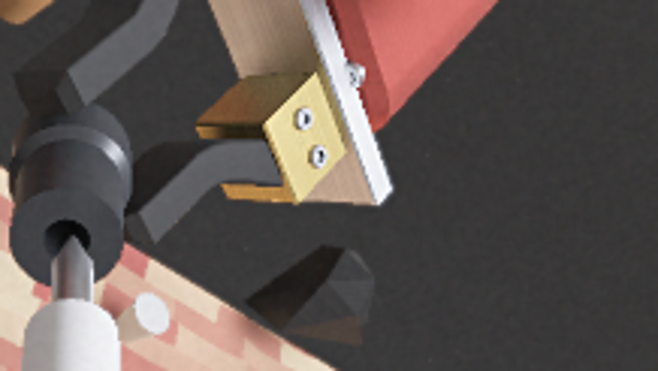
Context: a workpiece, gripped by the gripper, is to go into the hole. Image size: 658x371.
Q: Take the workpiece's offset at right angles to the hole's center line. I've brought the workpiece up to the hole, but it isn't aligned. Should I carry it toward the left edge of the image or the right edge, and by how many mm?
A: The left edge, 0.9 mm

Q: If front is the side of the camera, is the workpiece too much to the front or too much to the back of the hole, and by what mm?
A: Too much to the front, 2.1 mm.
